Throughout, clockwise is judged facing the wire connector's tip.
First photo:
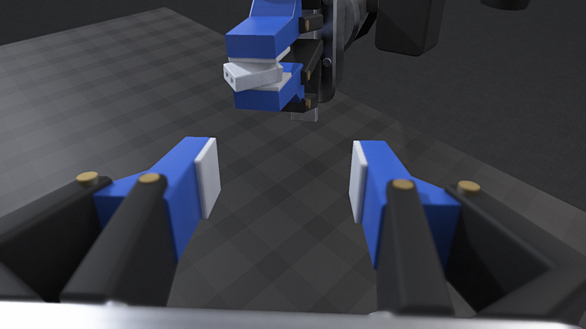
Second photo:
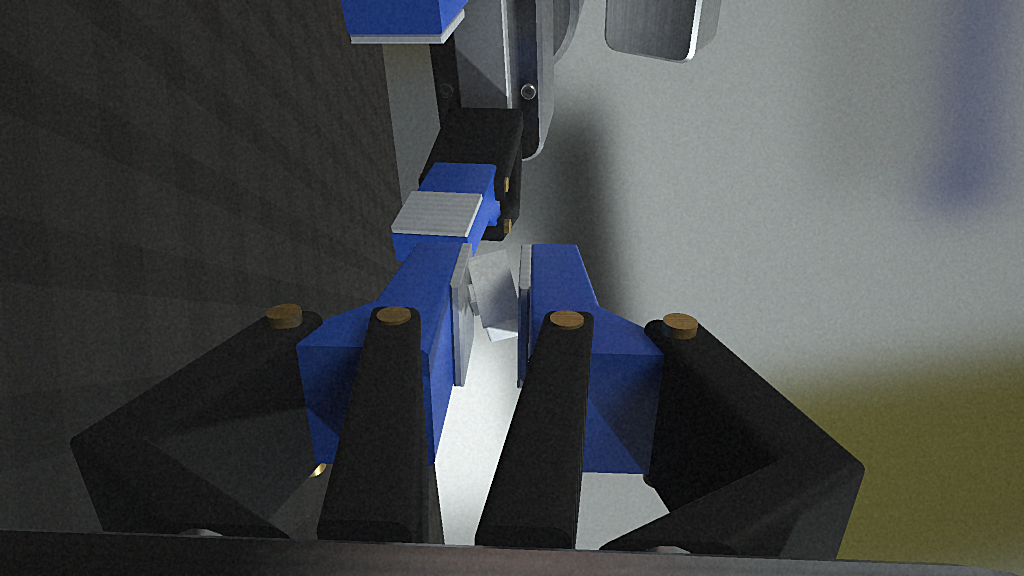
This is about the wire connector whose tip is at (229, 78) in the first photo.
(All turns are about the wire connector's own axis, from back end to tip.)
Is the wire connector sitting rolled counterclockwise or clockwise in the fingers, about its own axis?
Clockwise
